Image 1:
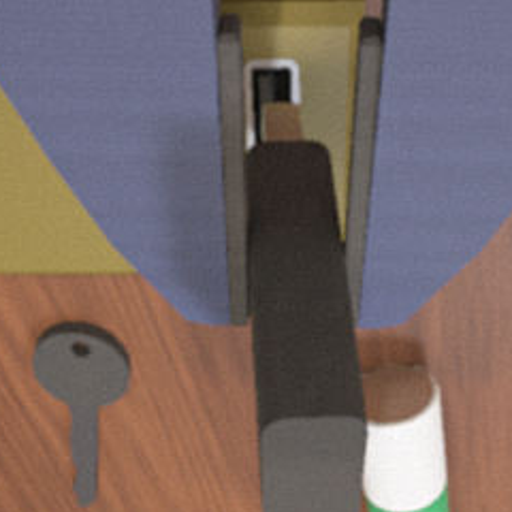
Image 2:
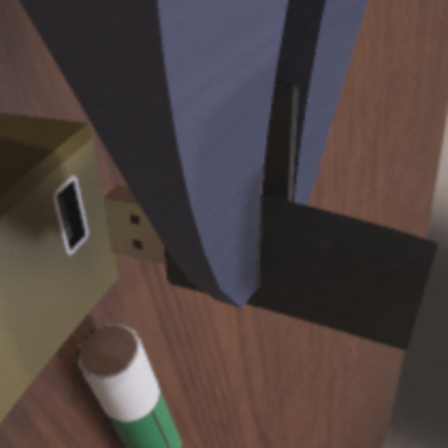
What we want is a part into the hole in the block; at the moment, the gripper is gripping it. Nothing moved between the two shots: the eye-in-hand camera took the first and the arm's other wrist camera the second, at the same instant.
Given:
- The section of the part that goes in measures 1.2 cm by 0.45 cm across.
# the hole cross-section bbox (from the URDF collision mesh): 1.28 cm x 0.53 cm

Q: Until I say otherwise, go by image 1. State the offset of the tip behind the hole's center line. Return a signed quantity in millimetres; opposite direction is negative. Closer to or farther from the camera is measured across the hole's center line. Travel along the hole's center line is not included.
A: -0.5
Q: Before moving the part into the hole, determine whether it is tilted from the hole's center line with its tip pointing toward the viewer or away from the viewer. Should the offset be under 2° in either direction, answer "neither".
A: neither
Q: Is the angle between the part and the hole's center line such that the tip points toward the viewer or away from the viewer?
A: Toward
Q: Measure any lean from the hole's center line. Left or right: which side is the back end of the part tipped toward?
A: Right
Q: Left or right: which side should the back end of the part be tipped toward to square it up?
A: Left
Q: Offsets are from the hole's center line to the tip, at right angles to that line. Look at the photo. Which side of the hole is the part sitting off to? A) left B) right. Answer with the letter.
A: B
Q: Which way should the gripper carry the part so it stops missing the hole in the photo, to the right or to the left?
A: It should carry it to the left.
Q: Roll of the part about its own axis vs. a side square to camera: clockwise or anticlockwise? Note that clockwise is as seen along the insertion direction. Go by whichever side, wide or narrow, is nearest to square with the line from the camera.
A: Clockwise
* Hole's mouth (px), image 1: (272, 118)
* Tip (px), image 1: (281, 150)
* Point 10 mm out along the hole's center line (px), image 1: (270, 162)
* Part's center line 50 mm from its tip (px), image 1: (310, 454)
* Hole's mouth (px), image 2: (71, 216)
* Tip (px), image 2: (113, 218)
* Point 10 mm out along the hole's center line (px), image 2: (118, 226)
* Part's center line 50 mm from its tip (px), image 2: (399, 291)
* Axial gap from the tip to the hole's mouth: 8.2 mm
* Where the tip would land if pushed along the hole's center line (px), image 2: (75, 210)
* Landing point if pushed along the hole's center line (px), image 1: (282, 114)
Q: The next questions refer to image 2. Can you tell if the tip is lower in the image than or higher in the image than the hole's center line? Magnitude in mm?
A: Higher, 1.2 mm
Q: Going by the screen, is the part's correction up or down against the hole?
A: The correction is down on the screen.
